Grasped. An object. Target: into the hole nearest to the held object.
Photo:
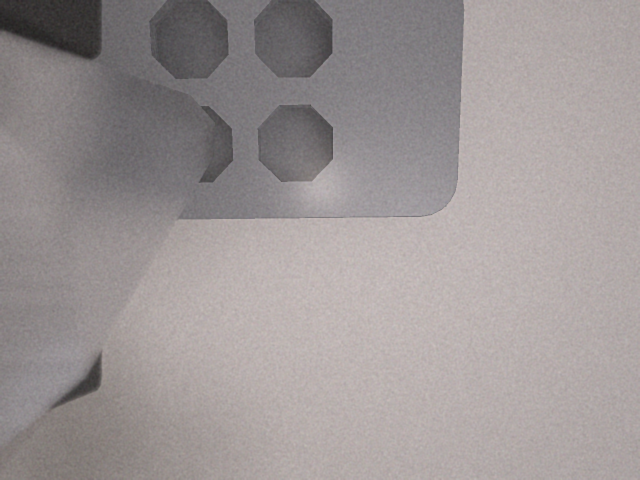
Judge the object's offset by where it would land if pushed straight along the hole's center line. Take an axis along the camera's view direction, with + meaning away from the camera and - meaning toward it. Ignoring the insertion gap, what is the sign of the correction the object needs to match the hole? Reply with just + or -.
+

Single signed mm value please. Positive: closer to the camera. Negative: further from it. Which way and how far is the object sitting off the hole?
1.9

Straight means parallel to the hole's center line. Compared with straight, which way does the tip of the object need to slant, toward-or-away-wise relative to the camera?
Toward the camera

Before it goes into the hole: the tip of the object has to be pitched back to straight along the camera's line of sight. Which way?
Toward the lens

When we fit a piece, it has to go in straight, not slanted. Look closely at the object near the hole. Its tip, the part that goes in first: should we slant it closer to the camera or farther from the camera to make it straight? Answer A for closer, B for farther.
A

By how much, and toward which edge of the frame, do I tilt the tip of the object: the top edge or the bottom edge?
6.1° toward the bottom edge

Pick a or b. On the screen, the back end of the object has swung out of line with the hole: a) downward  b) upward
a
